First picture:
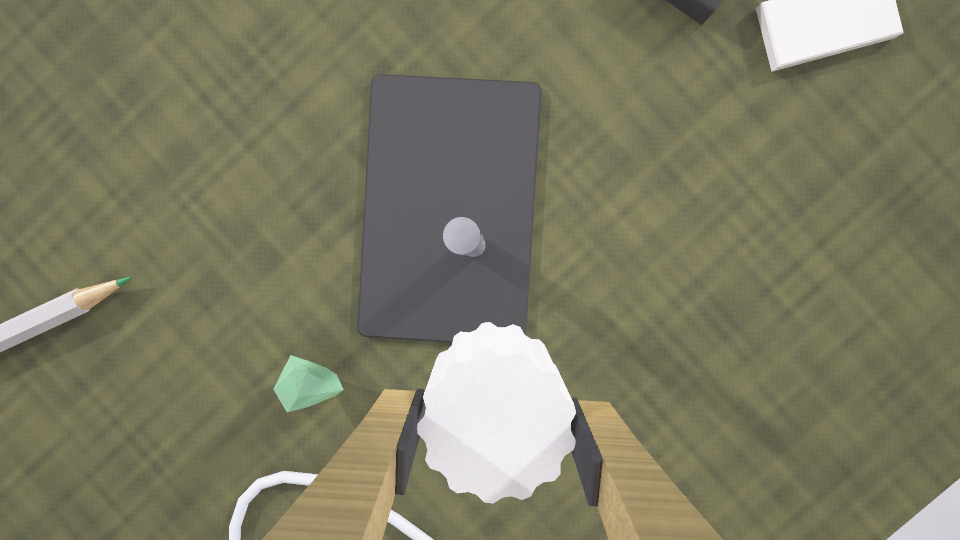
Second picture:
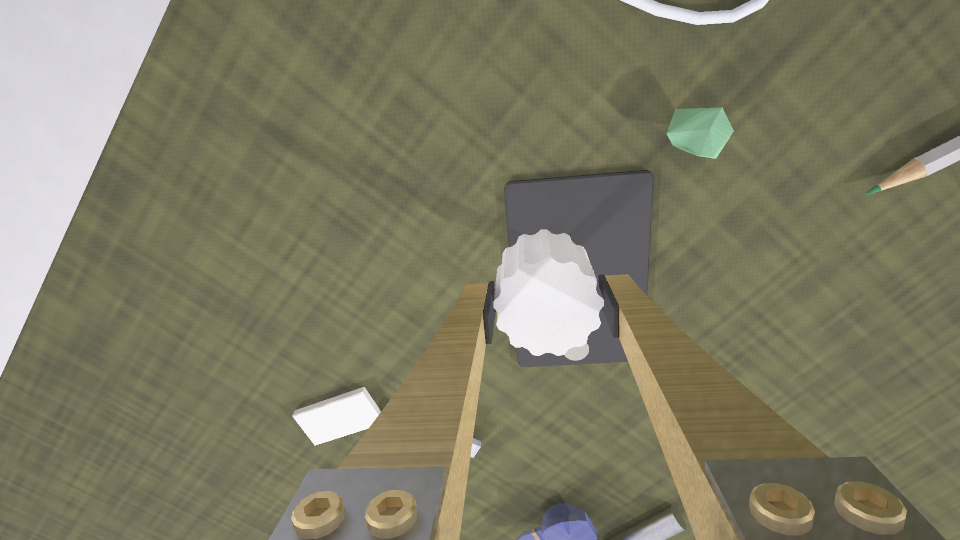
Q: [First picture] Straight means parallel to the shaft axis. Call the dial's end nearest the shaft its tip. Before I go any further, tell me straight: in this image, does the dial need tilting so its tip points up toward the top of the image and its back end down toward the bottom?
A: No
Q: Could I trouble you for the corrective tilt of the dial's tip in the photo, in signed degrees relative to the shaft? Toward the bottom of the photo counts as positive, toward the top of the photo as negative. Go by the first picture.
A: +5°
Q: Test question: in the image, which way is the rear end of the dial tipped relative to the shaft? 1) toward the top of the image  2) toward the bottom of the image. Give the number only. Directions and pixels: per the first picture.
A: 2
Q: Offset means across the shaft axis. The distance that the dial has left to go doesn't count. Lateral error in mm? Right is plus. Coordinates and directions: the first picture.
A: 7.4 mm
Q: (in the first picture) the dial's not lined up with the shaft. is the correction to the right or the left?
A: to the left
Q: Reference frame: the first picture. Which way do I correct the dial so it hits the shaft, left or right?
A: left
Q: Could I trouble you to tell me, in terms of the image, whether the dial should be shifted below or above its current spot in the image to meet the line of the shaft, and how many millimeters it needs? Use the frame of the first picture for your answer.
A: Above, 31.5 mm
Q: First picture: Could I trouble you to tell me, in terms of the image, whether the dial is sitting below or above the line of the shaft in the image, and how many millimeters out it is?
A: Below, 31.5 mm
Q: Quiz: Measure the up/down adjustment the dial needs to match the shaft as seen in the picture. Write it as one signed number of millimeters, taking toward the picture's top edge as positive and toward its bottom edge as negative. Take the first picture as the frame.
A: +31.5 mm
